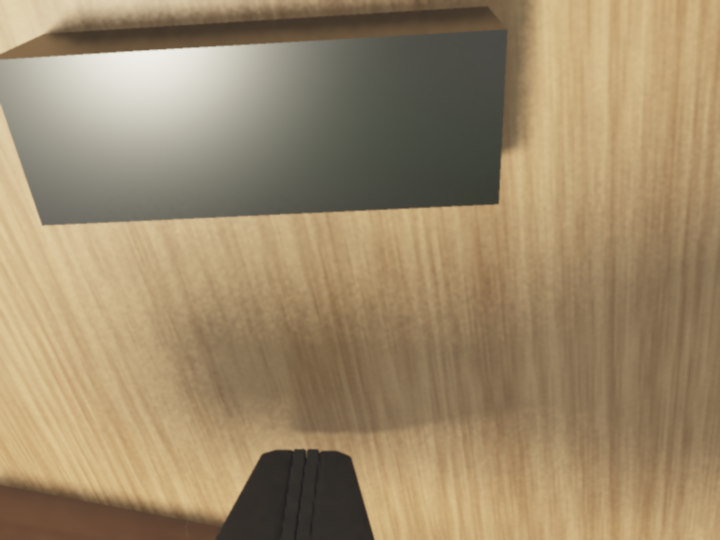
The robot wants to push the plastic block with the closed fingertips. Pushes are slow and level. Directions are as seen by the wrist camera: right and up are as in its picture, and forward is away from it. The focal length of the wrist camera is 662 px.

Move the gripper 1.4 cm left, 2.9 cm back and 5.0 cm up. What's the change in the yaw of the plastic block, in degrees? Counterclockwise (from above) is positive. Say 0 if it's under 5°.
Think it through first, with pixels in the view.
The push goes from (307, 461) to (174, 123).
In the view, it goes mostly up.
The center of mass is at (264, 116).
The push's line passes left of the center of mass.
Pushing up, left of the center of mass, turns it clockwise.
Answer: -22
